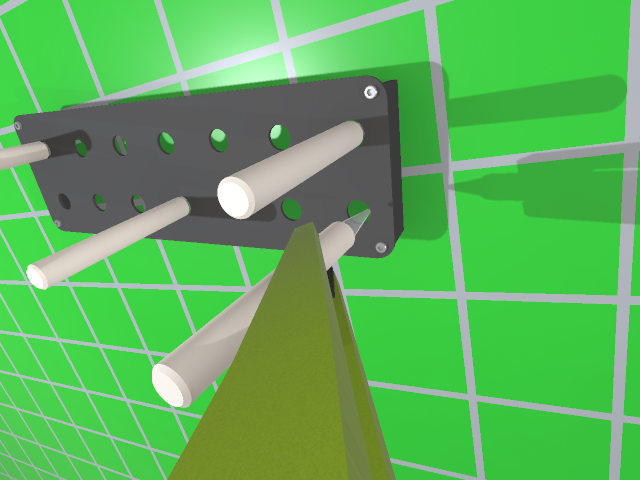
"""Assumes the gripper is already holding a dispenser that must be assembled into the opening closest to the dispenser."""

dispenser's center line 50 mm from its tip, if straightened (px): [311, 275]
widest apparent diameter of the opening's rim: 25 px
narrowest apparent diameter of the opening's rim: 22 px
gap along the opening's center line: 7.6 mm
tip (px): [368, 211]
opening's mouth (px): [358, 212]

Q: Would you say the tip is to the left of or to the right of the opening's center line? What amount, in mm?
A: right, 6.6 mm

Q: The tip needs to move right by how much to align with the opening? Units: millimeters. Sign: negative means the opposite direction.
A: -6.6
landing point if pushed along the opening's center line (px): [374, 204]
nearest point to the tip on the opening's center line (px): [351, 219]

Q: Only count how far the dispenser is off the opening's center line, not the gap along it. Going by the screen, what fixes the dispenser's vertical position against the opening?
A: Bring it lower

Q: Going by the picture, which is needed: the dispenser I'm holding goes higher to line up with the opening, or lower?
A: lower
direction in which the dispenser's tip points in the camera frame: [0.48, -0.40, 0.78]
